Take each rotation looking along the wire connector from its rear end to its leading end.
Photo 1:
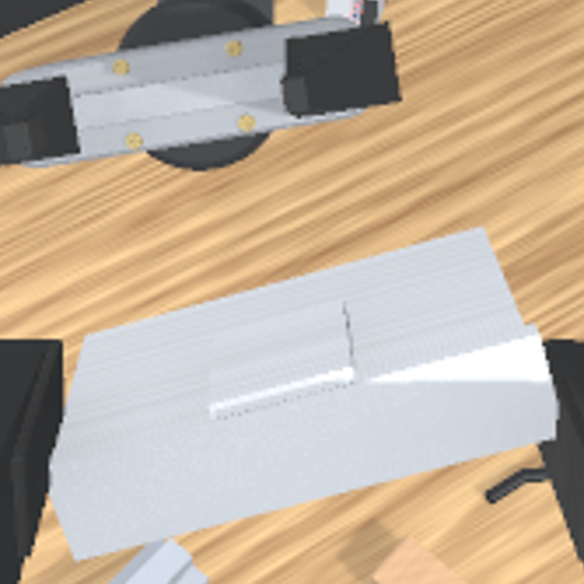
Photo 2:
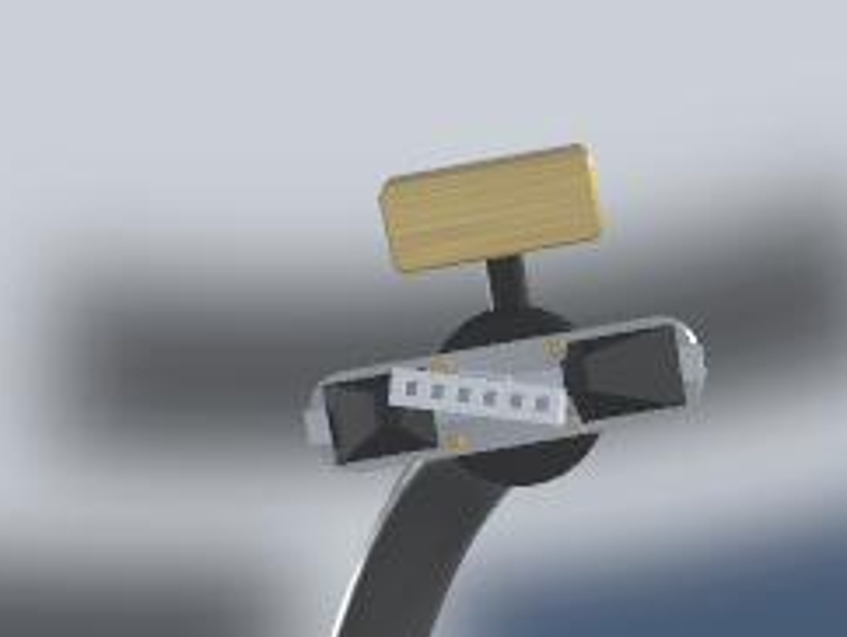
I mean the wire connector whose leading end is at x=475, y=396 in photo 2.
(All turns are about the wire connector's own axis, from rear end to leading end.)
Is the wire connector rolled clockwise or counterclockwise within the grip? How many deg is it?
17° counterclockwise

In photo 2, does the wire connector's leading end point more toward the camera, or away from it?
toward

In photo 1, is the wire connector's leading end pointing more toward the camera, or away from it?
away
